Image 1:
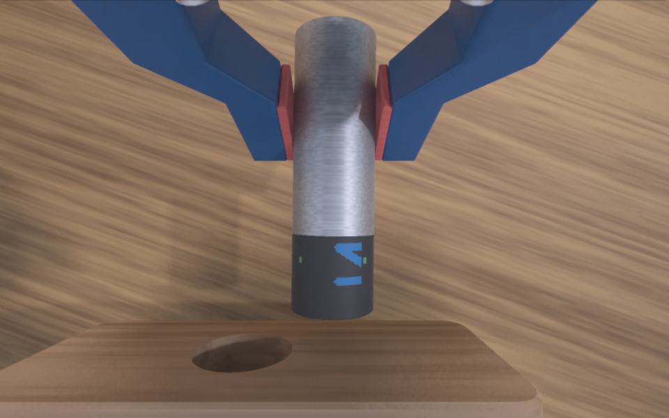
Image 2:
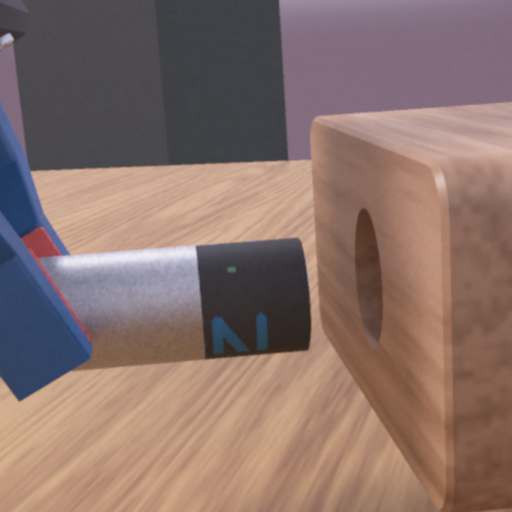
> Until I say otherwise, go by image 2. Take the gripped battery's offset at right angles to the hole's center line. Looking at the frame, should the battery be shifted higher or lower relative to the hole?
Higher
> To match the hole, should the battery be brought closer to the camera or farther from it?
Closer
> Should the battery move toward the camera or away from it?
toward
